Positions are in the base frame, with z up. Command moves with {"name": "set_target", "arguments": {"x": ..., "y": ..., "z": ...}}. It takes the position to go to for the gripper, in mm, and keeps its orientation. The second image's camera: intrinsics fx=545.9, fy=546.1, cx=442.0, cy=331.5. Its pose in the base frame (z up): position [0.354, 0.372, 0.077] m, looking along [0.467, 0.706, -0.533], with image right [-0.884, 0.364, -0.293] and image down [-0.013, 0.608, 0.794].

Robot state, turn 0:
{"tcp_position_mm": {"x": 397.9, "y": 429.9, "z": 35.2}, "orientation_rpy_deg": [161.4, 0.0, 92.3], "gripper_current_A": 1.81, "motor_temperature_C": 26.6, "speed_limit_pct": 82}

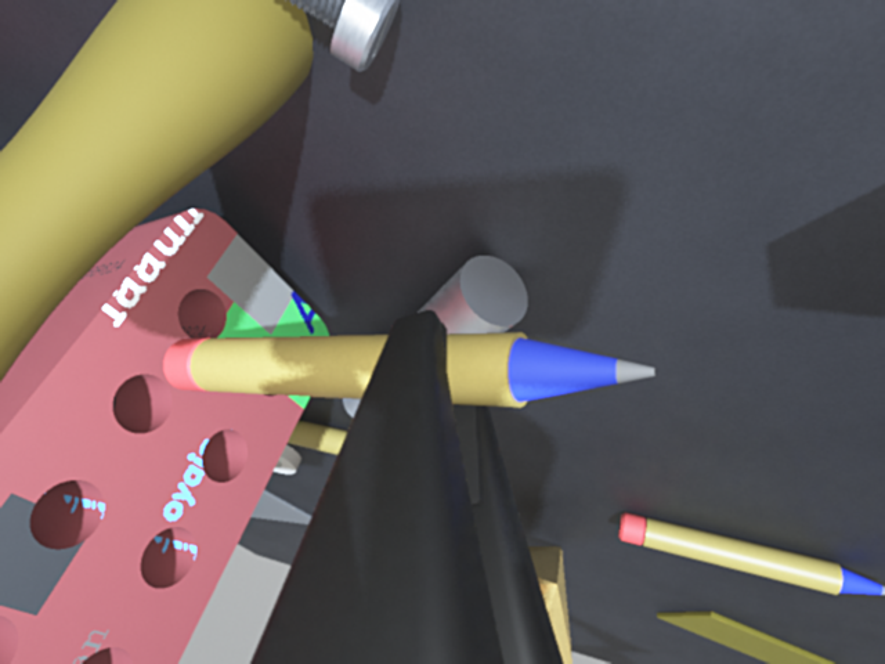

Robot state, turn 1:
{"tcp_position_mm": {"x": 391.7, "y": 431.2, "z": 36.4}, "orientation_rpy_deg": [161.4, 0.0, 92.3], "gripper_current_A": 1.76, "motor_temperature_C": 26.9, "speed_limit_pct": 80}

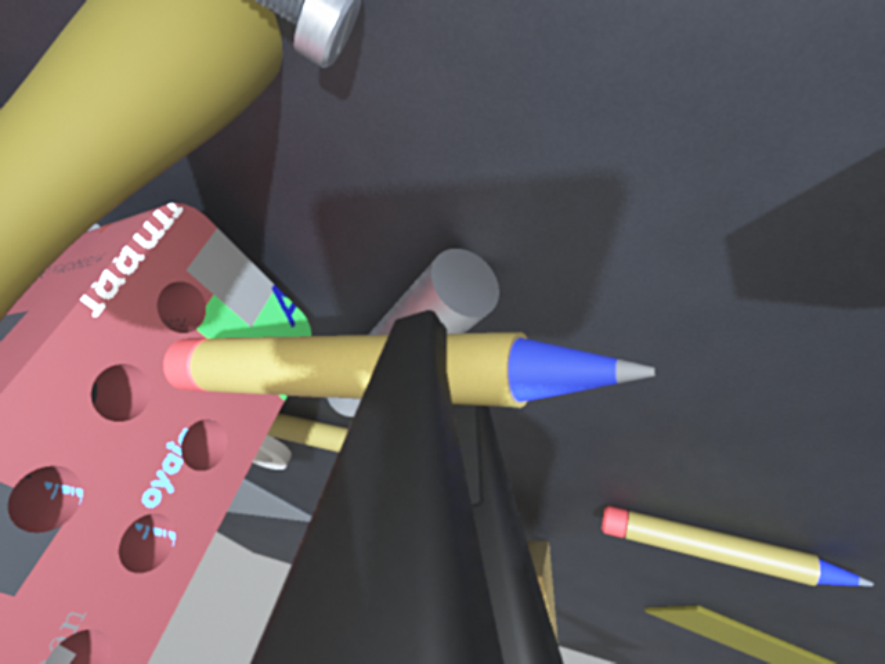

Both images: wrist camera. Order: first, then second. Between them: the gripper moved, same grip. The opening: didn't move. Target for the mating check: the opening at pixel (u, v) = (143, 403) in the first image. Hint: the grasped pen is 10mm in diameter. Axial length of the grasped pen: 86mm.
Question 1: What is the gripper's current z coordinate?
36.4
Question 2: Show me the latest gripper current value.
1.76 A
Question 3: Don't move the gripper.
{"name": "set_target", "arguments": {"x": 391.7, "y": 431.2, "z": 36.4}}
